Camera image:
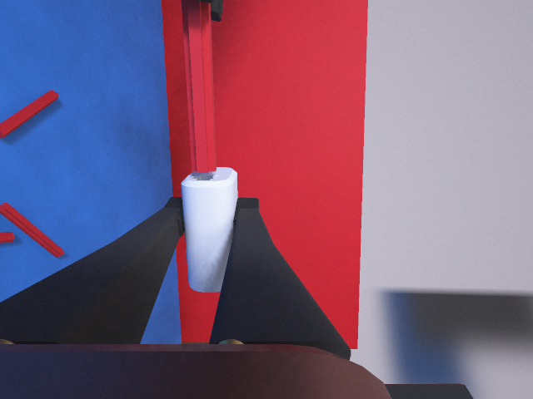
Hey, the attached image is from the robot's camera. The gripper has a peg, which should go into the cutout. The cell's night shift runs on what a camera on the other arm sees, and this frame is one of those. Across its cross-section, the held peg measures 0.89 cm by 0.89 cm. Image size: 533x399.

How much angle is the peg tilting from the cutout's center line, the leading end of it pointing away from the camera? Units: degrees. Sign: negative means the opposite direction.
0
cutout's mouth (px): (204,177)
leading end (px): (204,170)
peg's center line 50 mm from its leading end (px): (197,27)
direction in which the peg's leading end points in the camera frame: [-0.02, 0.96, 0.30]
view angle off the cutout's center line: 77 deg
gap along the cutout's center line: 2.7 mm
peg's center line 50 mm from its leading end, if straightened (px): (197,27)
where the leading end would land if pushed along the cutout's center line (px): (204,177)
